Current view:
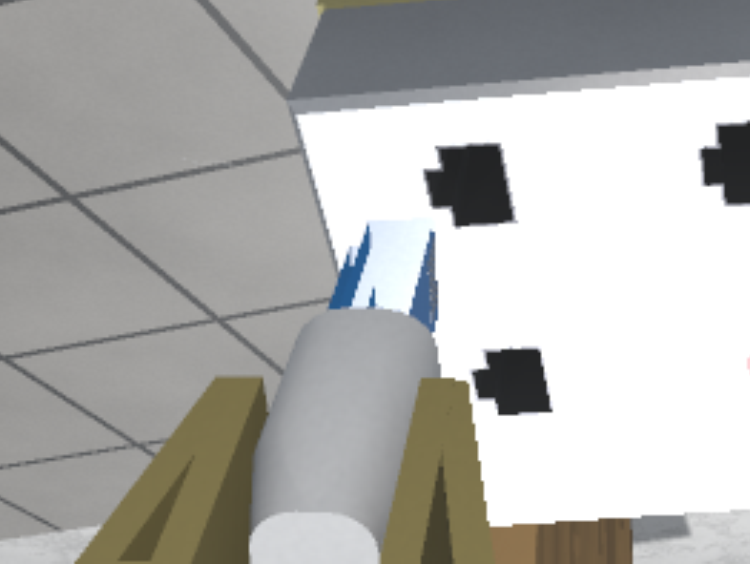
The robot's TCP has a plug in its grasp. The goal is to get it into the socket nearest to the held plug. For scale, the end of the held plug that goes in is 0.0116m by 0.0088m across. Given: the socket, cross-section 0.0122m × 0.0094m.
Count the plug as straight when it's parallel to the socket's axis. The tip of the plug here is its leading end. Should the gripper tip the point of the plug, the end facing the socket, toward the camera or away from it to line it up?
Toward the camera

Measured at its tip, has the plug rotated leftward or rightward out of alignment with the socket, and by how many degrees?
Rightward, 2°

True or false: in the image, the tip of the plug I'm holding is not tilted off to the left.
True

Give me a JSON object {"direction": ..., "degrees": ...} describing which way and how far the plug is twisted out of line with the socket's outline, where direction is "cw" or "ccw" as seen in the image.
{"direction": "cw", "degrees": 6}

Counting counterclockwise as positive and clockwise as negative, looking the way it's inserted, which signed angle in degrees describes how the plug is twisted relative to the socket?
-6°

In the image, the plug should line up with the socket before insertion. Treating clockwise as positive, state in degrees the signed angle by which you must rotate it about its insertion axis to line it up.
-6°

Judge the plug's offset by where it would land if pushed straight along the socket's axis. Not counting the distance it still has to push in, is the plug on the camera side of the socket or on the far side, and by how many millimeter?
On the camera side, 5.2 mm.

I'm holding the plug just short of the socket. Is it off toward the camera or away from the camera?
It's off toward the camera.

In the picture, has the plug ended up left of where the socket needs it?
Yes

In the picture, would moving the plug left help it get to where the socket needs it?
No

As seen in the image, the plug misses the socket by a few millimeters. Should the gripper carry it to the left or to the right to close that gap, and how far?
To the right, 6.1 mm
